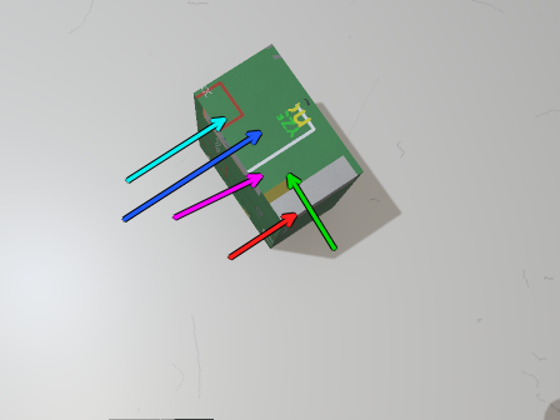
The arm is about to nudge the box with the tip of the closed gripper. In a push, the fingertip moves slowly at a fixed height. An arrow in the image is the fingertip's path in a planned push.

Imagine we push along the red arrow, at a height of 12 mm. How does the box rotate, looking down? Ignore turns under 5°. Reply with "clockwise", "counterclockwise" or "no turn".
counterclockwise
